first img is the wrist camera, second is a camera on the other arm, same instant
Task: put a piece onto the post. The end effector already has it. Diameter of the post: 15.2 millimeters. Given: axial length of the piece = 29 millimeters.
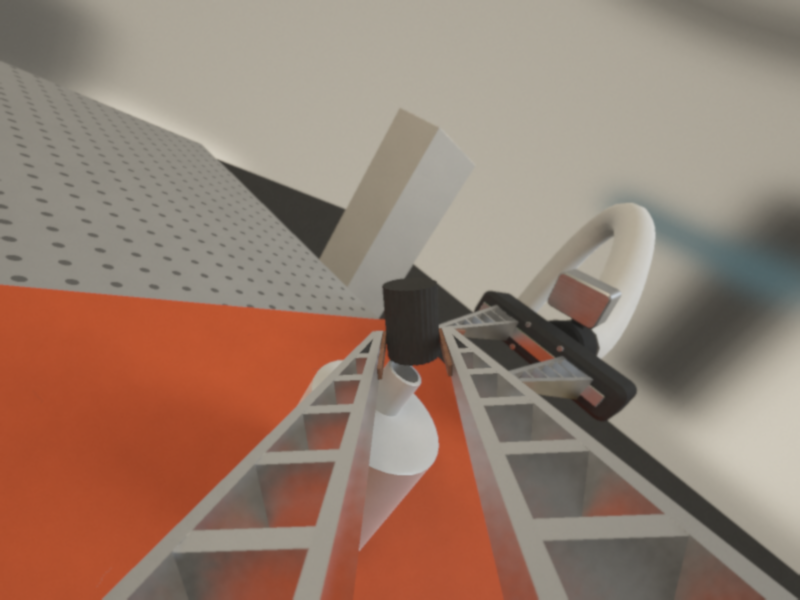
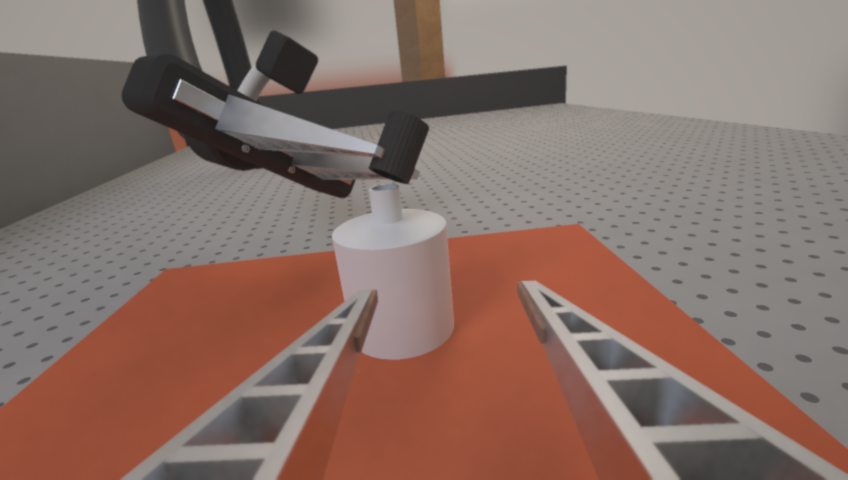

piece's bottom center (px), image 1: (413, 353)
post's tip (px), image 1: (405, 371)
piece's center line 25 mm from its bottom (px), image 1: (410, 293)
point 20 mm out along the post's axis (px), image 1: (433, 332)
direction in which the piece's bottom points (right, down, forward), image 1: [0.06, 0.96, 0.28]
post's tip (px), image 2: (383, 187)
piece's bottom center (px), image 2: (388, 176)
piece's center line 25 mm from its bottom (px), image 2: (406, 128)
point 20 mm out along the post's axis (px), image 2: (378, 146)
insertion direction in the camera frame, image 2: [0.09, 0.92, 0.38]
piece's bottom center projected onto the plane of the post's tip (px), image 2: (390, 188)
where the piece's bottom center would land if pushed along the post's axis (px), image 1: (405, 365)
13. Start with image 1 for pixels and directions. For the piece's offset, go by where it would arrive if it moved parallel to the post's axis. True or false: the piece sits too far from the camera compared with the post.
True
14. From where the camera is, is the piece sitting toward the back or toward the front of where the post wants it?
back
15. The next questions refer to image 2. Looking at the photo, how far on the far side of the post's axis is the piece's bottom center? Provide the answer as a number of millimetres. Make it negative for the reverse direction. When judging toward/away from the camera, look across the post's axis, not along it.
-3.7
